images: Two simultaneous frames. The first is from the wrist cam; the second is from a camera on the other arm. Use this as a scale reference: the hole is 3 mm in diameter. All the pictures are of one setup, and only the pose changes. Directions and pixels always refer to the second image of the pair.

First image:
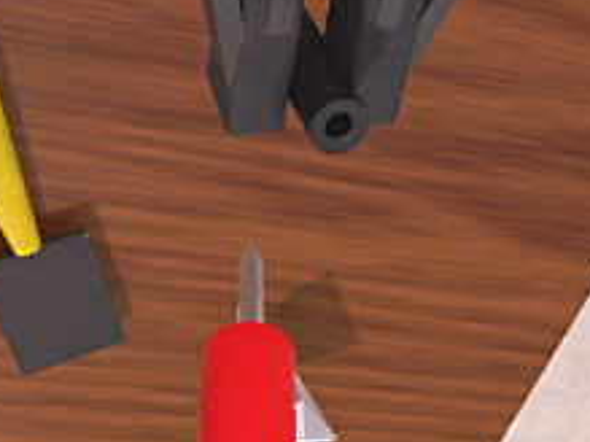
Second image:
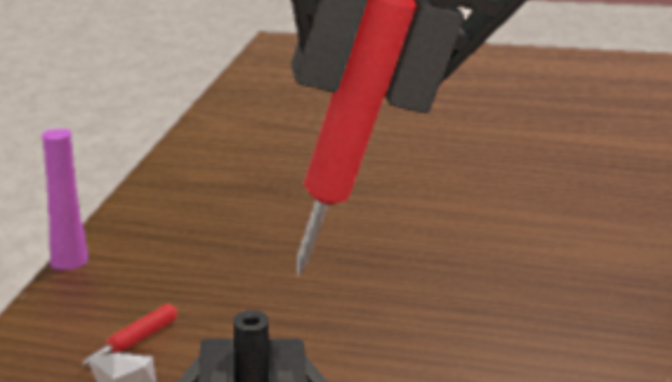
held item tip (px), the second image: (298, 275)

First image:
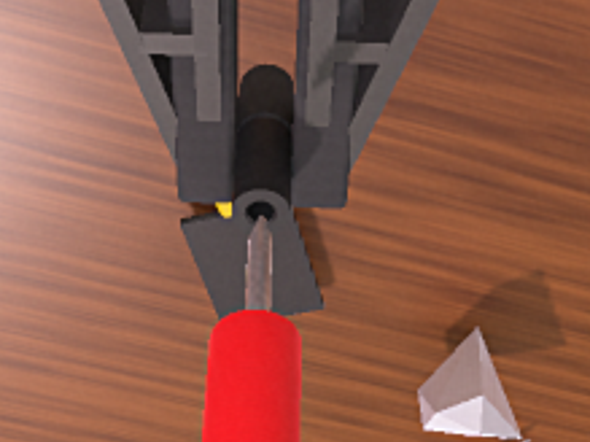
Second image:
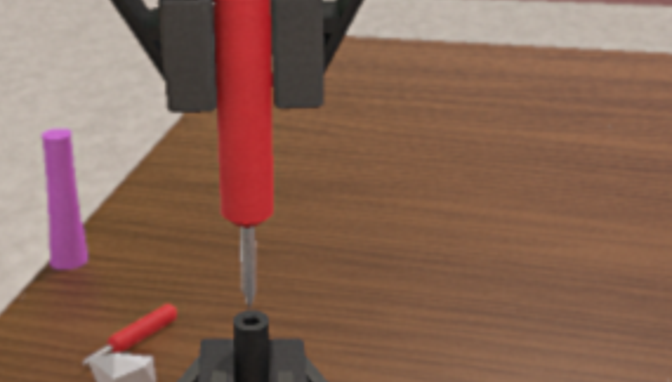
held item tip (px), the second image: (249, 308)

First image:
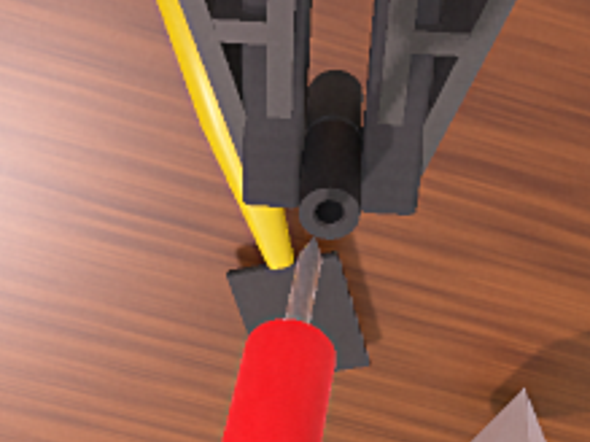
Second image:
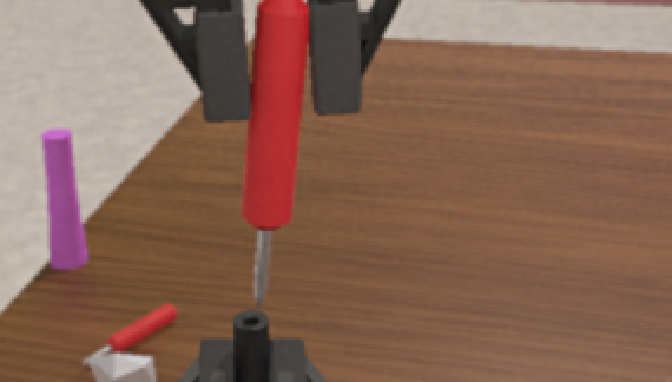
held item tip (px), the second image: (258, 307)

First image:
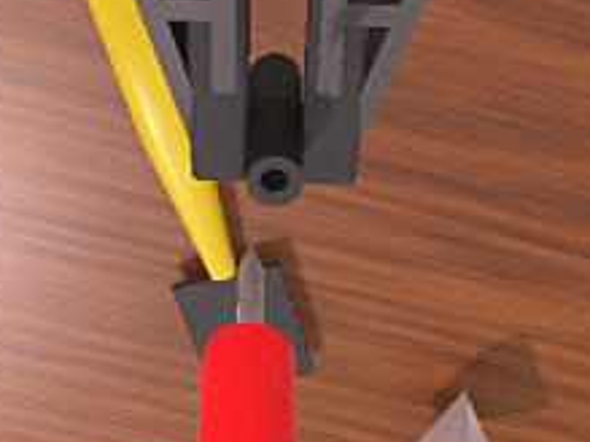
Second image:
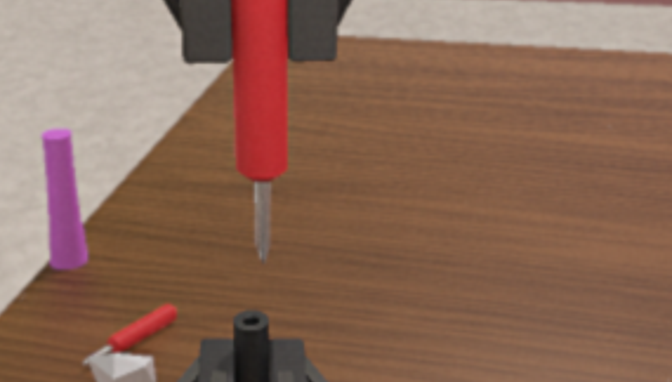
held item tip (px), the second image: (263, 263)

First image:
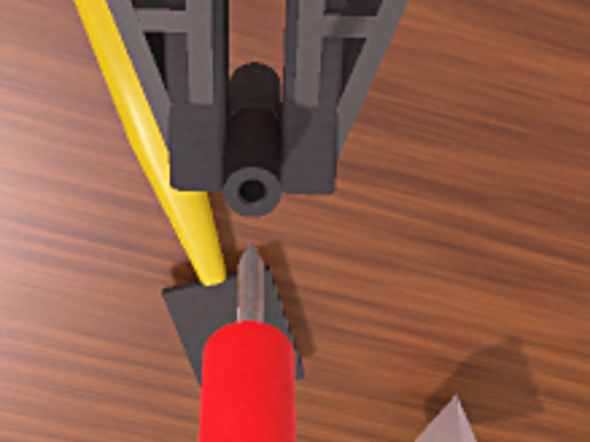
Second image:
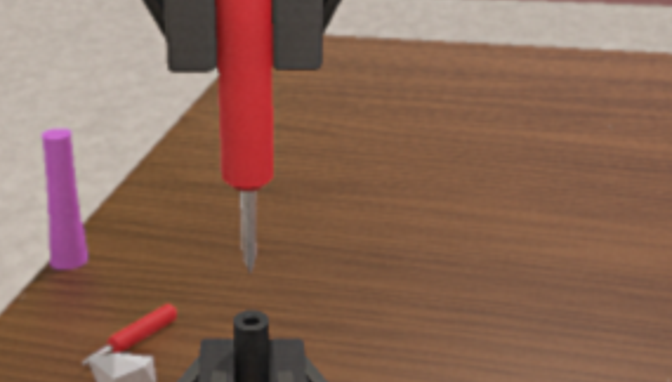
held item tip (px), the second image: (249, 273)

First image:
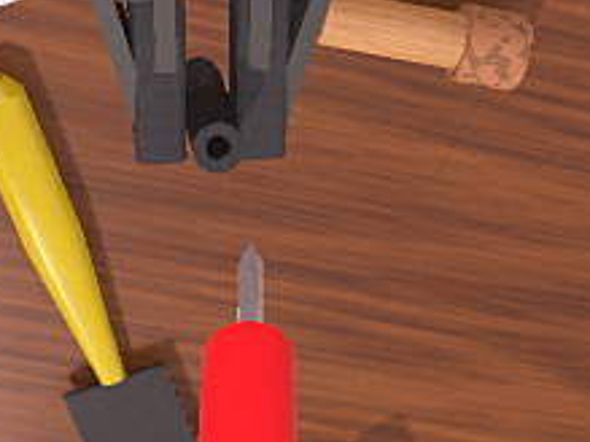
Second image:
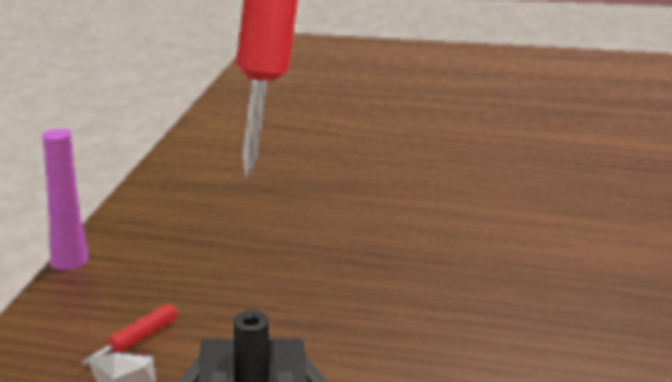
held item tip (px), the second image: (247, 177)
